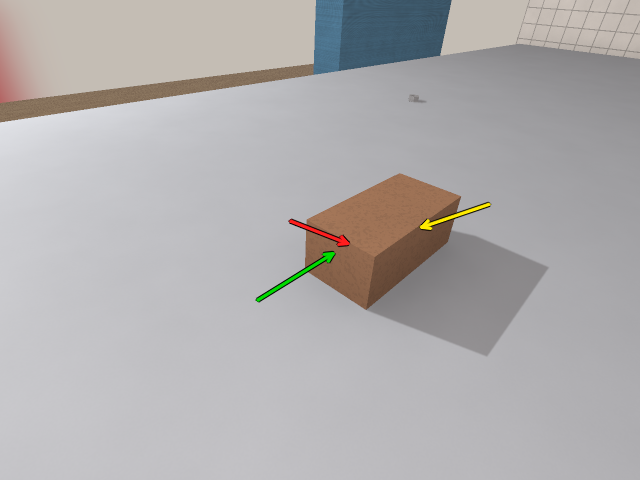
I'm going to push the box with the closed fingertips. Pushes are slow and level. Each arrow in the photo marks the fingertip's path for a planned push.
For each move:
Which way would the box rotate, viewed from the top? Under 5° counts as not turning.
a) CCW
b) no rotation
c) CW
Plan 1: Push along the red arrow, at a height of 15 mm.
a
